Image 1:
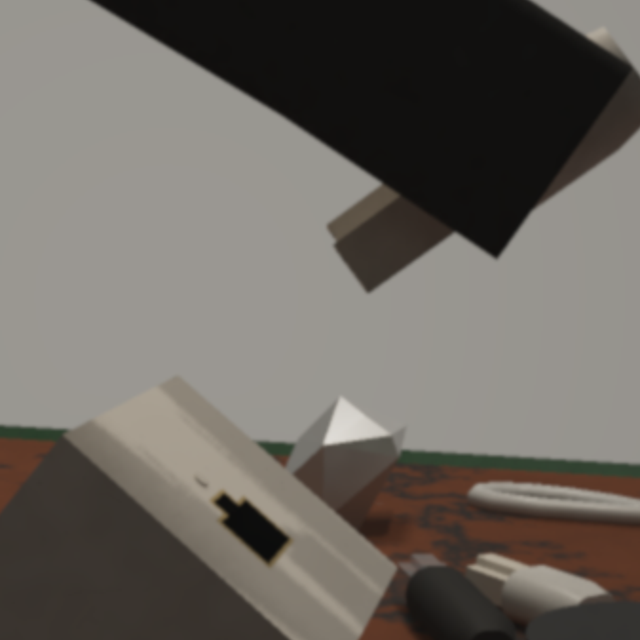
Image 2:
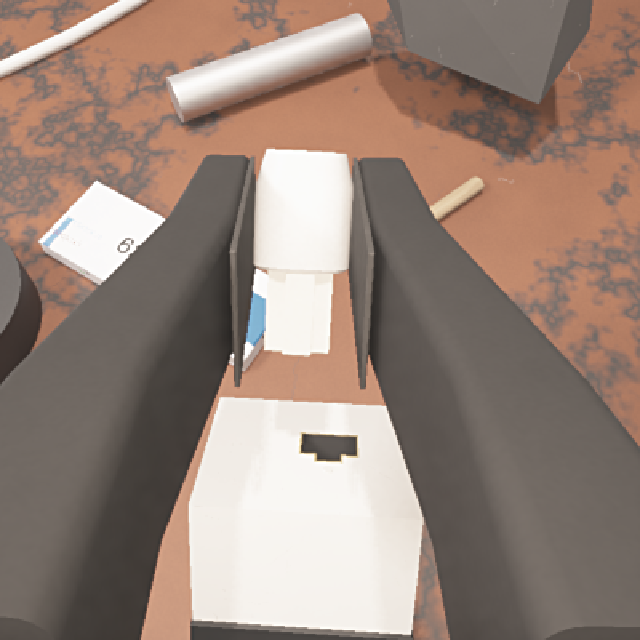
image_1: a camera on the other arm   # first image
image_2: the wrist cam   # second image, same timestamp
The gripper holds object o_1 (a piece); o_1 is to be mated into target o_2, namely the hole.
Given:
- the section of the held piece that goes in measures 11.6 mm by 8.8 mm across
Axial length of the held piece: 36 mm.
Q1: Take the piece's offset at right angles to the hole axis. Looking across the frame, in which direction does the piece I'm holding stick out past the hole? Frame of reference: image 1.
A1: To the left.
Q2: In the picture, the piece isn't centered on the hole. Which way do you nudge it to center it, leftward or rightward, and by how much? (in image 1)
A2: Rightward, 10.6 mm
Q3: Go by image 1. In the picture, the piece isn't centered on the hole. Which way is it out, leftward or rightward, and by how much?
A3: Leftward, 10.6 mm
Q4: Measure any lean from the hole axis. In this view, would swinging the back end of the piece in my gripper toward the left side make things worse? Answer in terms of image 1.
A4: No
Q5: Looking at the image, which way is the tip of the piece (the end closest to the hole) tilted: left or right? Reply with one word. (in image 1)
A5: left
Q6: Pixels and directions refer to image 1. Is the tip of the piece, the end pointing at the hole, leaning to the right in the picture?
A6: No
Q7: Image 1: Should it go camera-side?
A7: Yes.
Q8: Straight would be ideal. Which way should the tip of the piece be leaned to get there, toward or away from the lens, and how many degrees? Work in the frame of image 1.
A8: Toward the lens, 2°
